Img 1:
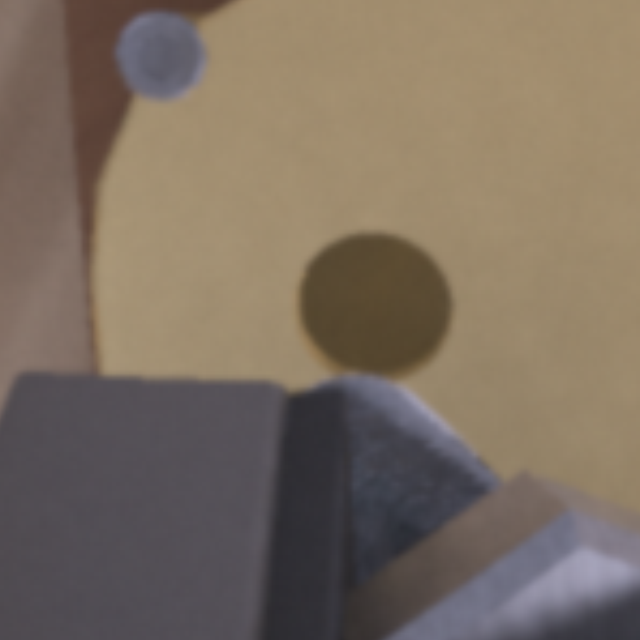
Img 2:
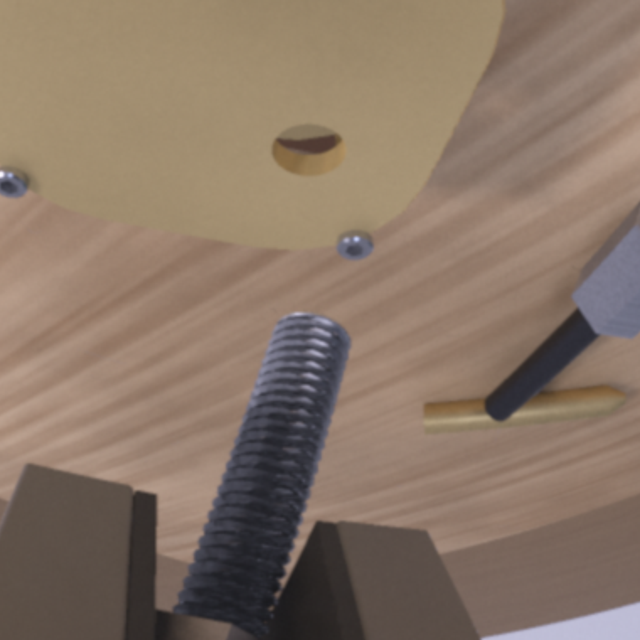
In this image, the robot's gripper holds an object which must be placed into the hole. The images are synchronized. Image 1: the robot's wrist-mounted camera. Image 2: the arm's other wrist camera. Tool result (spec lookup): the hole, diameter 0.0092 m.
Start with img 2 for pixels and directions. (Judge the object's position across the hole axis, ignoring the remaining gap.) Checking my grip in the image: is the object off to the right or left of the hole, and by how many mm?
Right, 0.9 mm
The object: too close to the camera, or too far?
Too close
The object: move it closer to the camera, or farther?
Farther
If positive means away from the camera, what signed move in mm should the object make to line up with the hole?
+2.7 mm
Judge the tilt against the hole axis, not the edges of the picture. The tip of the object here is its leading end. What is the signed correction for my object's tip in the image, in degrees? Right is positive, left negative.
-11.8°
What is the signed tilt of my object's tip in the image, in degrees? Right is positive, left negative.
11.8°
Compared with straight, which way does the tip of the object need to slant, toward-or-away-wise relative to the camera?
Toward the camera
